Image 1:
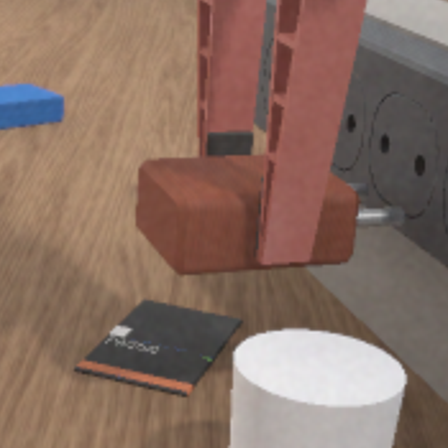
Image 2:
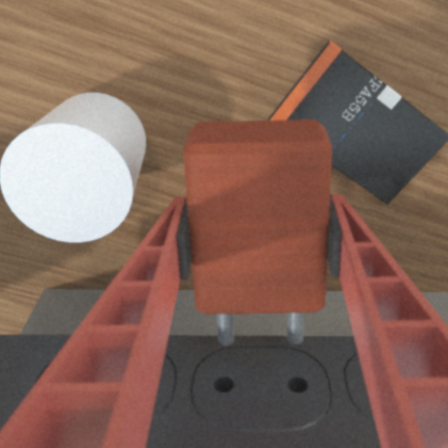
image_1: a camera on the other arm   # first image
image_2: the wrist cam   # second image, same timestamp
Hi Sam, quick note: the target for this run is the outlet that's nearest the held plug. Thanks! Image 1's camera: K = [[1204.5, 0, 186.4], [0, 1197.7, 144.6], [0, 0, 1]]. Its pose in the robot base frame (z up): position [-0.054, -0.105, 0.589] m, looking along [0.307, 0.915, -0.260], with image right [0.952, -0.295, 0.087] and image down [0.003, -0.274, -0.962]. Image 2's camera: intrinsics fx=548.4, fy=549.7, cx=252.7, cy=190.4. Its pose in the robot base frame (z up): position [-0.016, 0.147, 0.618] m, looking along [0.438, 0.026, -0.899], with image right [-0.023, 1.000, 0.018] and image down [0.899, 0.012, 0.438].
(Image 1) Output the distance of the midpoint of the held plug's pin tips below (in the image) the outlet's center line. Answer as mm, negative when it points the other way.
12

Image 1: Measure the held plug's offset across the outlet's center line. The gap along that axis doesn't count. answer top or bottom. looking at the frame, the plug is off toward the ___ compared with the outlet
bottom

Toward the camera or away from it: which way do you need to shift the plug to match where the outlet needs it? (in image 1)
Toward

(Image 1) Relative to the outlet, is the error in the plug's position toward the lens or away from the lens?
Away from the lens

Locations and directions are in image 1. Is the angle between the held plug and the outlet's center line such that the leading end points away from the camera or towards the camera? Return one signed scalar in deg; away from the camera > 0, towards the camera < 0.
1.9

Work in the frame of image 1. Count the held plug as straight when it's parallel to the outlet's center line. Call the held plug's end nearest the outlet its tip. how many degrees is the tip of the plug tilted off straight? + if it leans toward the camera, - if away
-1.9°

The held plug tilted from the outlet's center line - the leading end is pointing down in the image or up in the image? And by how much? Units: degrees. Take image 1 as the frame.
2.1° up

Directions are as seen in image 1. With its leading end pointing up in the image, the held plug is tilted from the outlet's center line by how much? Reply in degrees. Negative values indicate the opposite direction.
2.1

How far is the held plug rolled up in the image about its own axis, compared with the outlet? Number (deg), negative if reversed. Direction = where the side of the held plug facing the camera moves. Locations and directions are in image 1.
-1.1
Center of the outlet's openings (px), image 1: (401, 154)
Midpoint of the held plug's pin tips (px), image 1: (383, 203)
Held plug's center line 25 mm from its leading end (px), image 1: (292, 208)
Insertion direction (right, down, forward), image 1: [0.95, 0.00, 0.31]
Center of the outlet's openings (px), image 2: (261, 384)
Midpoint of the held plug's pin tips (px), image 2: (260, 340)
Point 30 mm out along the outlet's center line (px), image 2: (264, 288)
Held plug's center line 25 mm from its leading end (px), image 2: (259, 263)
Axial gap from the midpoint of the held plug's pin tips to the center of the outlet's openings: 3 mm
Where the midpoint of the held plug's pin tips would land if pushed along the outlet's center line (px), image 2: (260, 349)
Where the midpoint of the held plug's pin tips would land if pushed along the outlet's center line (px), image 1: (394, 203)
